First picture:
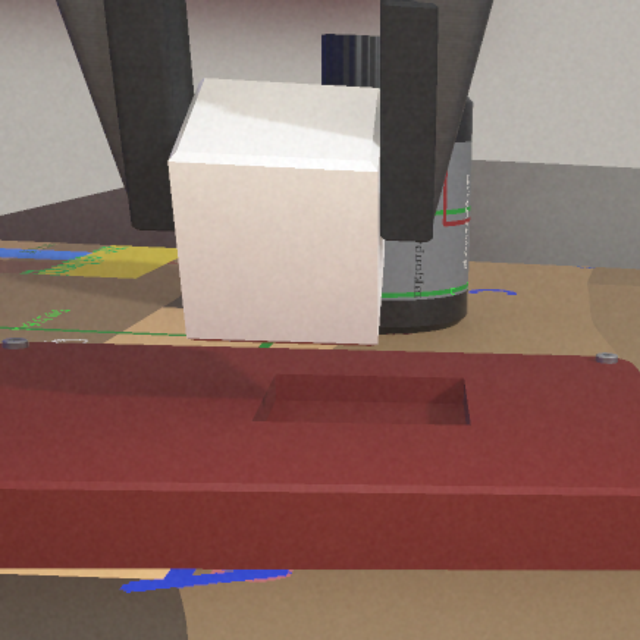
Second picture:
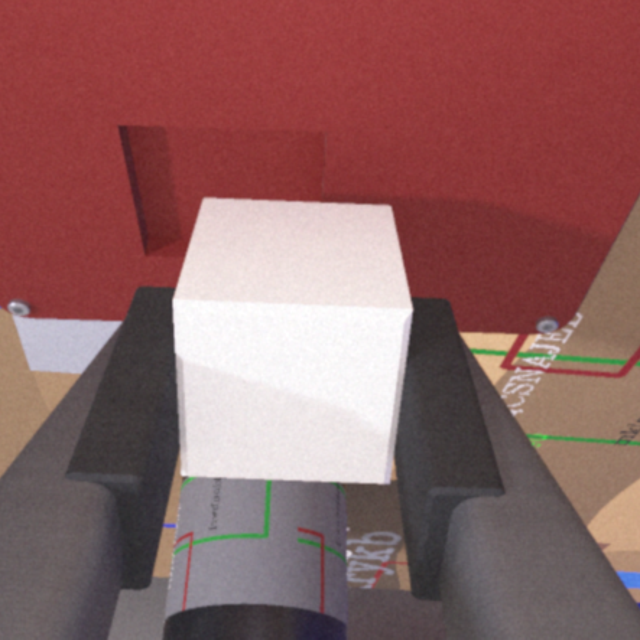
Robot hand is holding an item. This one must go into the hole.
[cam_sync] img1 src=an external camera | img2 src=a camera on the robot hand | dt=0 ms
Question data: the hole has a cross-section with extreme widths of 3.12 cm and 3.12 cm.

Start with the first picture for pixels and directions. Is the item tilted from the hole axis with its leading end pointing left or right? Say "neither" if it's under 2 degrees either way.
neither
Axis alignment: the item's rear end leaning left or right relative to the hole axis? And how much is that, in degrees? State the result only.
1 degree left
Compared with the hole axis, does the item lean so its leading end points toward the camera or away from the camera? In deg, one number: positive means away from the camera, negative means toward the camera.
22
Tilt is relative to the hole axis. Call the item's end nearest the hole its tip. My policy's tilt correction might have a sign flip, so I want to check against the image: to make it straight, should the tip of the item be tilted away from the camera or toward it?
The tip should be tilted toward the camera.
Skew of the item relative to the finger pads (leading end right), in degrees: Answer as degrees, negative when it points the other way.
0
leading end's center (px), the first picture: (292, 298)
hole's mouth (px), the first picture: (366, 397)
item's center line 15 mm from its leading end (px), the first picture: (288, 210)
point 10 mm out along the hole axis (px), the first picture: (367, 334)
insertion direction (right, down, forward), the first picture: [-0.05, 0.97, 0.25]
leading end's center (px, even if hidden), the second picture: (294, 278)
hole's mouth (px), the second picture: (227, 200)
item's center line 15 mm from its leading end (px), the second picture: (291, 334)
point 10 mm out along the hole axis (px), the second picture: (222, 246)
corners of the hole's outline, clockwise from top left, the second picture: (117, 124), (327, 132), (318, 262), (145, 256)
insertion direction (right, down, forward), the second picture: [0.02, -0.77, 0.63]
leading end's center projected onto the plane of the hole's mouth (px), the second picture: (296, 206)
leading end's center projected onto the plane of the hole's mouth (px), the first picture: (292, 395)
